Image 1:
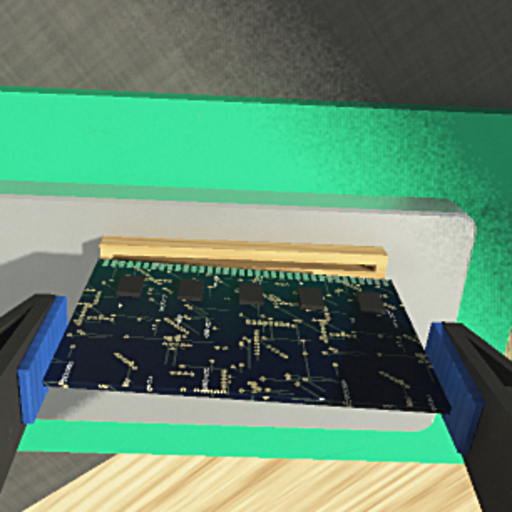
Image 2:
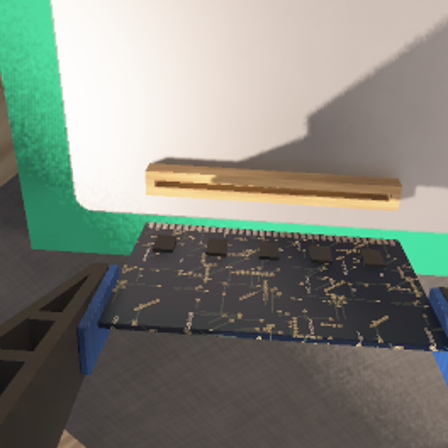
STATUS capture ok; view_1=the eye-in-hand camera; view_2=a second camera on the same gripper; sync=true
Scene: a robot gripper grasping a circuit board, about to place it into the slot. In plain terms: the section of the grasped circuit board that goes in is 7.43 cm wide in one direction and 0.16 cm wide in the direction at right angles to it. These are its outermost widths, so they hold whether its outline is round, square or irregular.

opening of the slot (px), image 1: (244, 263)
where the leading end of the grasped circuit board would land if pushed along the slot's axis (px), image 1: (242, 245)
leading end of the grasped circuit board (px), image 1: (244, 271)
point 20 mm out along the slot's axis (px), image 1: (247, 294)
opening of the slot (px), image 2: (272, 191)
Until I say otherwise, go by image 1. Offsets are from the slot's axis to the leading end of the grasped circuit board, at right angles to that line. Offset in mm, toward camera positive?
5.6 mm
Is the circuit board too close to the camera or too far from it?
Too close
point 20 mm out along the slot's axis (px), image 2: (270, 218)
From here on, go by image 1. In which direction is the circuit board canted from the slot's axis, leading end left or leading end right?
right
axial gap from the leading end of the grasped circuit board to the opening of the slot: 18.1 mm
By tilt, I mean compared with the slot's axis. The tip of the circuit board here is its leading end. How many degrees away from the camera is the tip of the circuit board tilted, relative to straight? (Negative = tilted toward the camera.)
-2°
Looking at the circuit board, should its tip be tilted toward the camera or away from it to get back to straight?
away
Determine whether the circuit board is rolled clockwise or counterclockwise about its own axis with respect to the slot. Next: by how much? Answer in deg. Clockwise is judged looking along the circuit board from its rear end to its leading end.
clockwise, 1 degree
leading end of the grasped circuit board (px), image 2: (272, 233)
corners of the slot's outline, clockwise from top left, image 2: (158, 181), (386, 195), (385, 201), (158, 187)
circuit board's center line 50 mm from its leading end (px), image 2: (274, 332)
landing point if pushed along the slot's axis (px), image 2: (273, 207)
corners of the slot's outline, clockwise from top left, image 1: (115, 255), (371, 265), (370, 272), (115, 262)
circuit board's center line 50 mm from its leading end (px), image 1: (247, 391)
